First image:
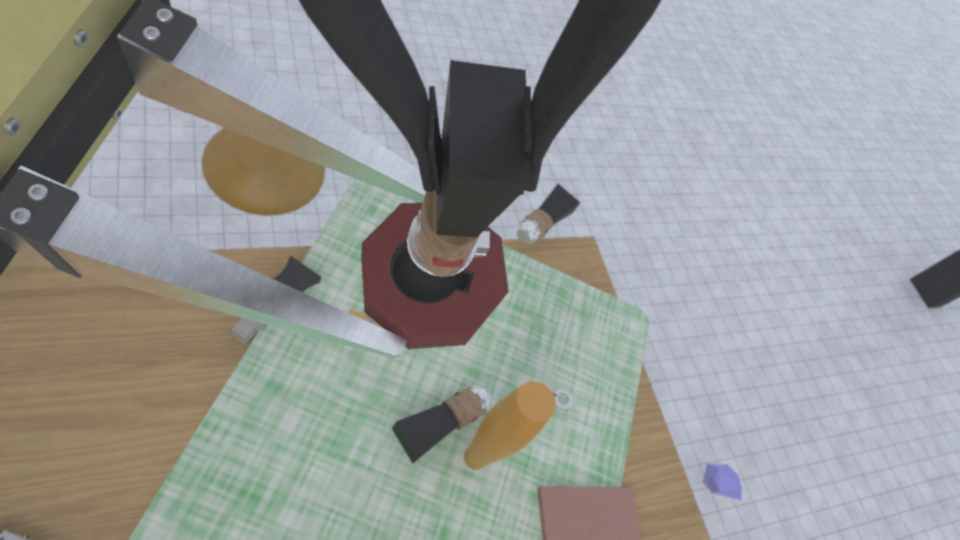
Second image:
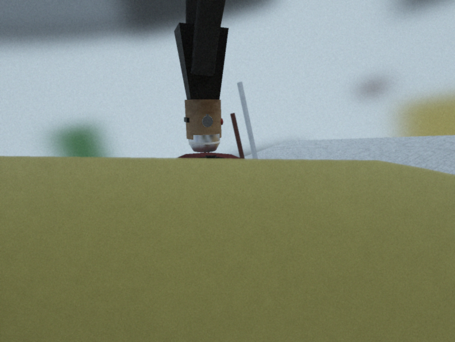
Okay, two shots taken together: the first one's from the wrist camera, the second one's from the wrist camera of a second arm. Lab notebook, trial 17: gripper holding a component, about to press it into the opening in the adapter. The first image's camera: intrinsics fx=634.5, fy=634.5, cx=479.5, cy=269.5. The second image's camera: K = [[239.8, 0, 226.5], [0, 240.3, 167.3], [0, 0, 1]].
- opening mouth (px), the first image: (426, 268)
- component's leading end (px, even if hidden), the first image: (438, 250)
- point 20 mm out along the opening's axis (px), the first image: (434, 246)
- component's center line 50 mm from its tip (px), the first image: (468, 175)
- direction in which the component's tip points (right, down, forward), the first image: [-0.21, 0.35, 0.91]
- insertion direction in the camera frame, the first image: [-0.19, 0.33, 0.93]
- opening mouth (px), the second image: (211, 160)
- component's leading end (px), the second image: (204, 150)
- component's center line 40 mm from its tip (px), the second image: (202, 89)
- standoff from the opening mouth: 6.6 mm
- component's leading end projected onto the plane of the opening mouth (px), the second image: (204, 159)
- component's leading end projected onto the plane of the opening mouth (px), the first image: (436, 257)
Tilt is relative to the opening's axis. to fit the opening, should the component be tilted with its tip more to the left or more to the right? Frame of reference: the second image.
left
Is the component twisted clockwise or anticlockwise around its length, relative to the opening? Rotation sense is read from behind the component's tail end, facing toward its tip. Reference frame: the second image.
anticlockwise
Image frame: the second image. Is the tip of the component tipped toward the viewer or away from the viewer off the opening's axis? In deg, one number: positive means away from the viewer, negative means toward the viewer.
-1
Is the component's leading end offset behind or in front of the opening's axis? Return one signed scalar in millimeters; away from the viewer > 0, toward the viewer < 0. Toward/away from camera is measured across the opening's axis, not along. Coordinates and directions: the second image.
1.8
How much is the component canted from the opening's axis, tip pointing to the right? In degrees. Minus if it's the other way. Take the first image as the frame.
-1
